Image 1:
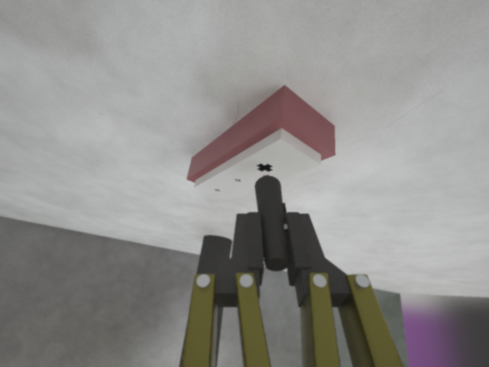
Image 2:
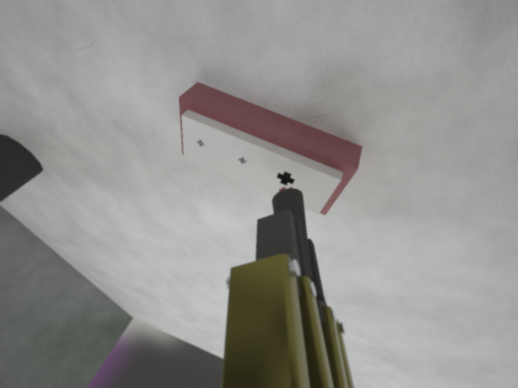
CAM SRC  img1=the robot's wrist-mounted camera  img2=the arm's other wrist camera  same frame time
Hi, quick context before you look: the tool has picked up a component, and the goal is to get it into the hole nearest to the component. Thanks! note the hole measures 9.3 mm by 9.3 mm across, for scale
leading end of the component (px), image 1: [267, 180]
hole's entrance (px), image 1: [264, 167]
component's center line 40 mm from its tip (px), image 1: [274, 244]
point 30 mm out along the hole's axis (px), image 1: [259, 217]
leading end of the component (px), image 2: [286, 192]
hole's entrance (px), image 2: [285, 178]
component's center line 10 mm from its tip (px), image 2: [288, 206]
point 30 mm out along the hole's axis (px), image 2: [267, 219]
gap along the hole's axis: 9 mm
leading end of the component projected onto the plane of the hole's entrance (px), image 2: [291, 180]
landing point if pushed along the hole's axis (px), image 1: [268, 165]

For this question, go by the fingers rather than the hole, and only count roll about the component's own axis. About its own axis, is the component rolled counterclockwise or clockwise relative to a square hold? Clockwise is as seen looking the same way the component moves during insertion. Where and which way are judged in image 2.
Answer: counterclockwise

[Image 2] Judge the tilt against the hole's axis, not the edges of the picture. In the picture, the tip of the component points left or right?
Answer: left

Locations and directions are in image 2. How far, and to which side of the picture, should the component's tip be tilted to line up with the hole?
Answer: 21° to the right
